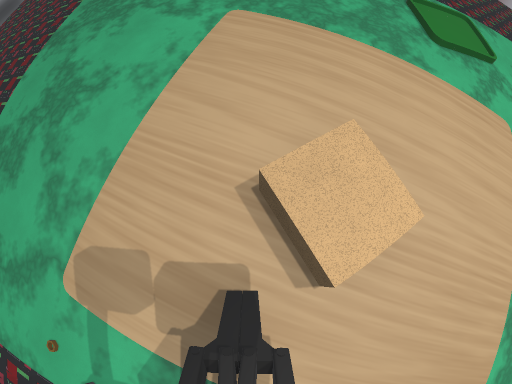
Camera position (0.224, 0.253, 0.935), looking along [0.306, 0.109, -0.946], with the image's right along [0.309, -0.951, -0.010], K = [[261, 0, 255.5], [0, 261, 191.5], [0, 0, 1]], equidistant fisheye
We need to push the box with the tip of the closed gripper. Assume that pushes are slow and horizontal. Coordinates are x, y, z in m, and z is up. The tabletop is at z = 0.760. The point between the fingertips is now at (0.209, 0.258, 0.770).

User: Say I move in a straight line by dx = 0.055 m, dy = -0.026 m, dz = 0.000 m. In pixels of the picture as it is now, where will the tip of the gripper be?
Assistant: (307, 228)

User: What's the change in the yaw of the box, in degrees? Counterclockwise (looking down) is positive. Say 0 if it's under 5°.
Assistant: 0
